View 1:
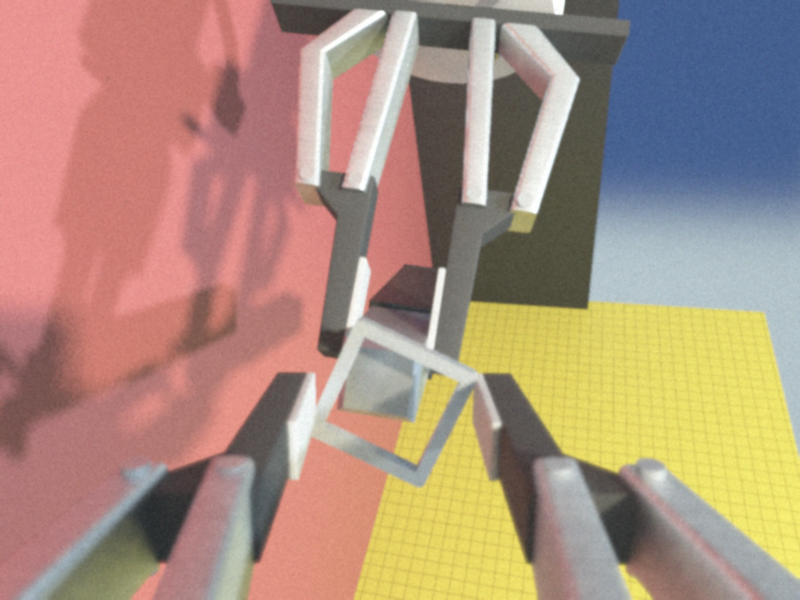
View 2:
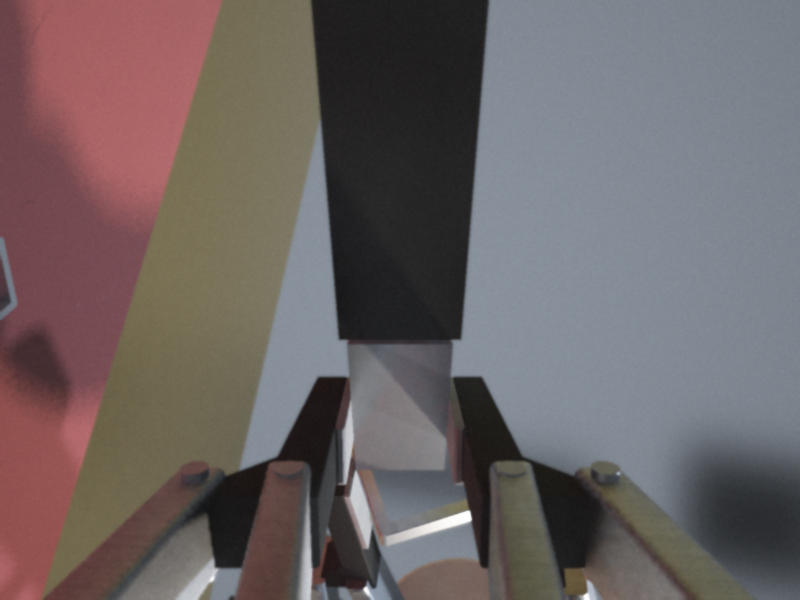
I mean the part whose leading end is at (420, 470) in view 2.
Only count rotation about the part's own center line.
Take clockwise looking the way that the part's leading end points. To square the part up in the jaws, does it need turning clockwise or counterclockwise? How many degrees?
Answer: counterclockwise, 24°
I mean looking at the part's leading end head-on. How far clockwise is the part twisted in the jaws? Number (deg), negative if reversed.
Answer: -24
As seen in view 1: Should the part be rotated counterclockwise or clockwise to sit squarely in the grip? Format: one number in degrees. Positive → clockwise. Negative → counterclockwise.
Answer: -24
